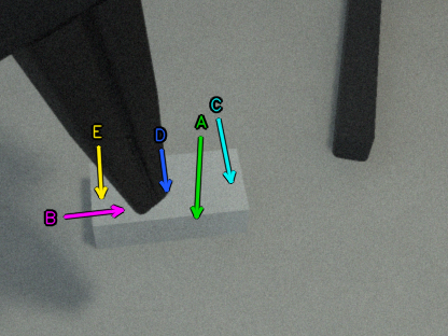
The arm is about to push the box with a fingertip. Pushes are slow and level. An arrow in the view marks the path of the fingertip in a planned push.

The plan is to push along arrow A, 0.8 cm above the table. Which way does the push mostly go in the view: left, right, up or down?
down

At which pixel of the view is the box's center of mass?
[168, 197]

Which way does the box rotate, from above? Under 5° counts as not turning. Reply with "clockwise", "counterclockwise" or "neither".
clockwise
